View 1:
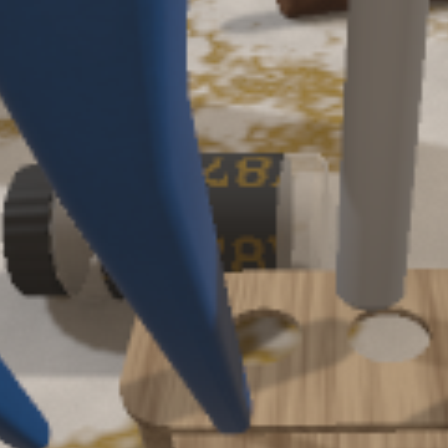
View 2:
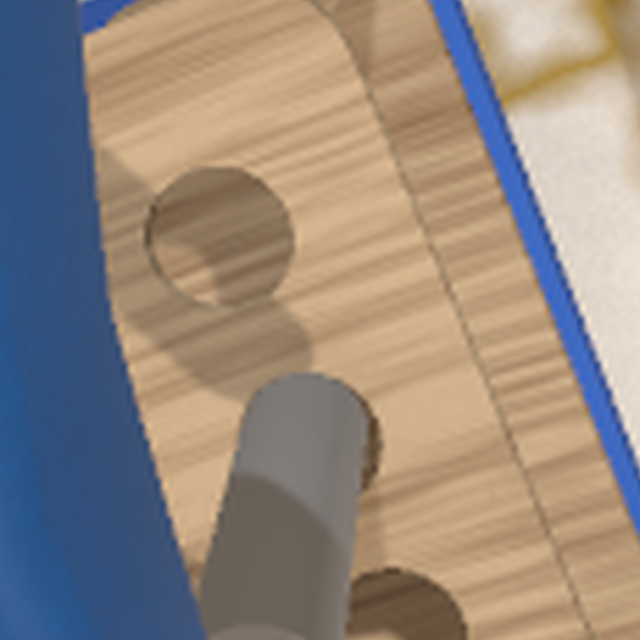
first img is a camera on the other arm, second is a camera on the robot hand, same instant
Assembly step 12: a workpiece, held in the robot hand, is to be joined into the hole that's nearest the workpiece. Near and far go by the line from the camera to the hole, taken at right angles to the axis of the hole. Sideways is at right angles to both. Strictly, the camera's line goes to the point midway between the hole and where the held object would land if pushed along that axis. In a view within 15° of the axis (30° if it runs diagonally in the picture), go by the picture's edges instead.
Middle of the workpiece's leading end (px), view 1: [369, 297]
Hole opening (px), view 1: [388, 333]
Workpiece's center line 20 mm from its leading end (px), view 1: [376, 185]
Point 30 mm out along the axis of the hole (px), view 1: [394, 181]
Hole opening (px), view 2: [309, 442]
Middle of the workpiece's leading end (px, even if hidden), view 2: [305, 426]
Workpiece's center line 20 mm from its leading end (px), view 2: [290, 507]
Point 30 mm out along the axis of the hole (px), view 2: [224, 576]
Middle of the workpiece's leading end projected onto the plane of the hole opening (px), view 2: [320, 404]
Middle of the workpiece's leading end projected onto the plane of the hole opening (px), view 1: [369, 323]

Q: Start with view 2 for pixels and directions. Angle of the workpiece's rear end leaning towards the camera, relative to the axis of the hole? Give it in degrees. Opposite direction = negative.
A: 6.8

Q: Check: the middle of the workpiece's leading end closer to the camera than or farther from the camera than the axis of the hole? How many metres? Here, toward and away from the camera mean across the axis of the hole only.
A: 0.0040 m closer

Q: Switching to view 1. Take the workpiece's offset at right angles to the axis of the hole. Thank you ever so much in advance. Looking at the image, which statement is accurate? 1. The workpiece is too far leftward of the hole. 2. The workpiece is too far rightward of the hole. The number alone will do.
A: 1

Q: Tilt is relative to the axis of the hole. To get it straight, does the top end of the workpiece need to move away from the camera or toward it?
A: Toward

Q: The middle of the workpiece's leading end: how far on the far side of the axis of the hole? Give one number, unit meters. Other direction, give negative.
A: 0.0024
